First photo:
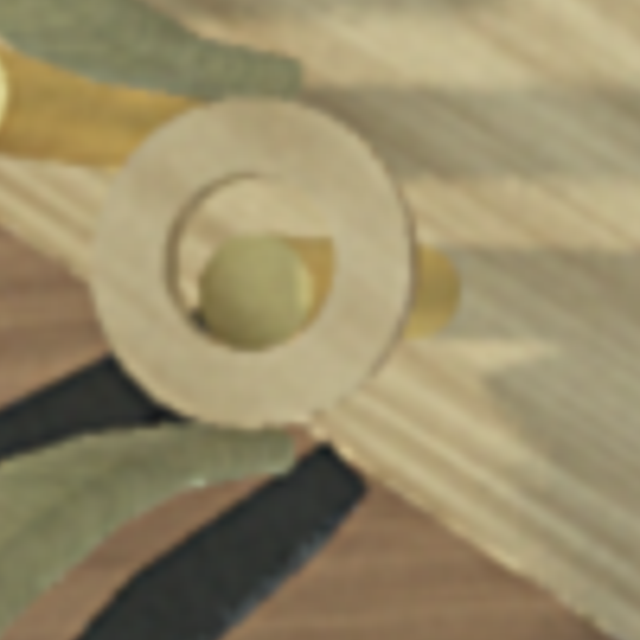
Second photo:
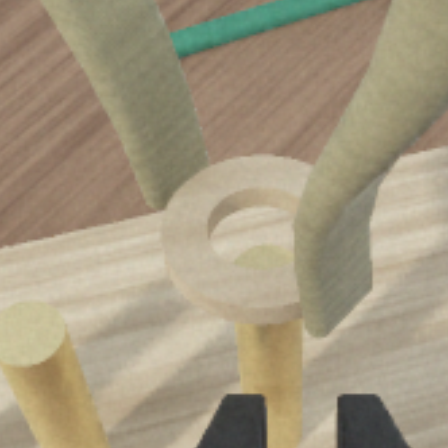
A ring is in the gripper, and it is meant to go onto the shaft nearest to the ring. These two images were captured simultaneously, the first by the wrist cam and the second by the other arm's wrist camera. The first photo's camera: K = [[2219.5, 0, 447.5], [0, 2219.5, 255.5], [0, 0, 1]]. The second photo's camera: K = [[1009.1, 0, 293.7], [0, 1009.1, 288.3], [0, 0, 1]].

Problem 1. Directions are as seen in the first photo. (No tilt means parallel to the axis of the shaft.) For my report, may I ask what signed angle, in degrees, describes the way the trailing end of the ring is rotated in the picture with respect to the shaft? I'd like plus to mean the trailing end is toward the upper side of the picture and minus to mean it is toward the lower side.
+2°

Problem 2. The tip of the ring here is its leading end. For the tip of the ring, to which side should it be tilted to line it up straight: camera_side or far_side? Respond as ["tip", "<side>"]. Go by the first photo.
["tip", "camera_side"]

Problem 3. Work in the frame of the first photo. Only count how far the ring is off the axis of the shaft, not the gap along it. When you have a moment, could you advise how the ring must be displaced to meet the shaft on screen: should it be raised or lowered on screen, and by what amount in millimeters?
Lowered, 2.5 mm

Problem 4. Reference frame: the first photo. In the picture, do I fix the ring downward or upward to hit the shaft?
Fix it downward in the picture.

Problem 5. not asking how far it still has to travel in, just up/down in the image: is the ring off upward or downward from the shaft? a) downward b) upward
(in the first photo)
b

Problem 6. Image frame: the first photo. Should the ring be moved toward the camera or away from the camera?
away from the camera

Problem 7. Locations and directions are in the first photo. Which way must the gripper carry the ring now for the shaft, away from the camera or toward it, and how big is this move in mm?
Away from the camera, 1.7 mm.
